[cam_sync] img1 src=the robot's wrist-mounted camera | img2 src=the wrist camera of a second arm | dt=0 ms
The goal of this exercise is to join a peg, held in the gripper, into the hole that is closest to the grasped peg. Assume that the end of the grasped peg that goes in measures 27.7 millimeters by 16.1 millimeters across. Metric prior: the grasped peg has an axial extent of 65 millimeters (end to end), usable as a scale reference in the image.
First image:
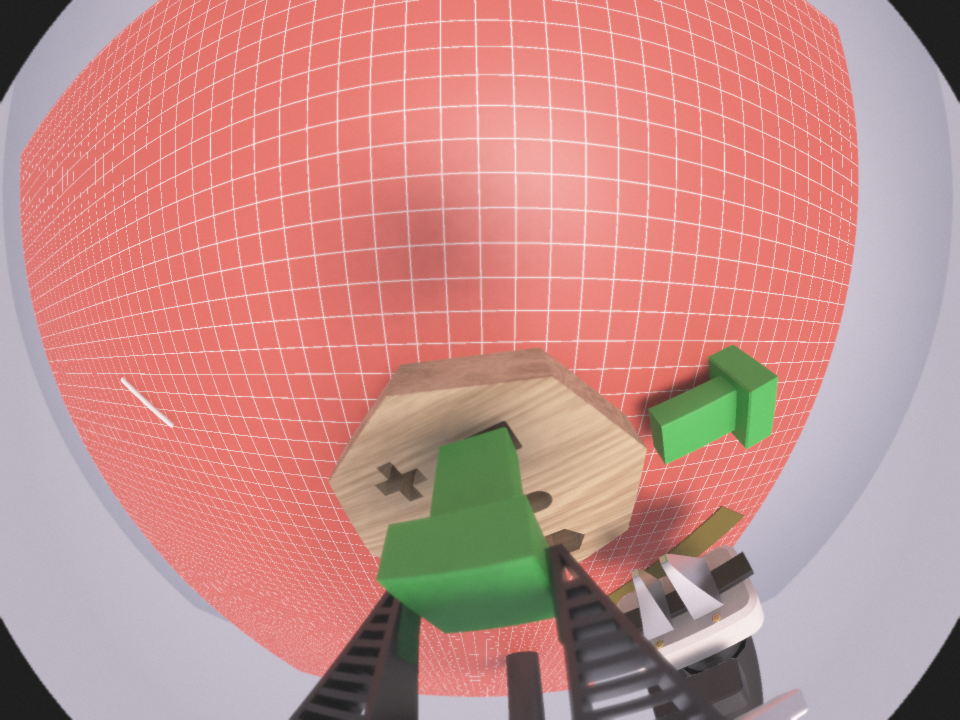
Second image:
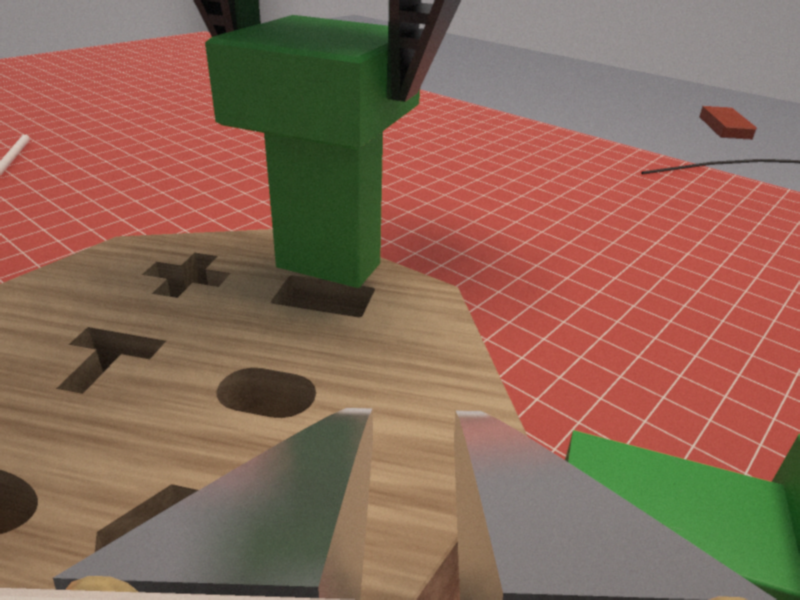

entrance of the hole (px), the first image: (484, 447)
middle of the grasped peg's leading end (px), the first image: (478, 452)
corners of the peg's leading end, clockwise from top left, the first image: (438, 446), (505, 426), (518, 456), (454, 474)
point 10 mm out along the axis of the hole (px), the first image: (484, 463)
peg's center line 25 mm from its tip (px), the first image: (479, 499)
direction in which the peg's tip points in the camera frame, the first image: [-0.01, -0.42, 0.91]
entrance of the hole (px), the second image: (324, 295)
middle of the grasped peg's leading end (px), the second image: (328, 264)
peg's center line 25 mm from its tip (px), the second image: (326, 187)
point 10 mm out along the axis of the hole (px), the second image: (322, 266)
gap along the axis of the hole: 0.80 cm
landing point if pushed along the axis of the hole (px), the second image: (329, 286)
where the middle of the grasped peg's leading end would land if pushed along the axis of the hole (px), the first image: (478, 439)
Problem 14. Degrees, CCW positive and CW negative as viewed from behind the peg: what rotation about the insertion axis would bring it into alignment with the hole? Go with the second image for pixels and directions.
9°
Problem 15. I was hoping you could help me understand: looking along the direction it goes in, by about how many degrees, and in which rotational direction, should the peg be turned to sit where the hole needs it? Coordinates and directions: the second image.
9° counterclockwise
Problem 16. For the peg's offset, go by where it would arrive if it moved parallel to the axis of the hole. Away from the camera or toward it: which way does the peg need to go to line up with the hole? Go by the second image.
toward
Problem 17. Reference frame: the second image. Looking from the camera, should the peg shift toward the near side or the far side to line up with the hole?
Near side
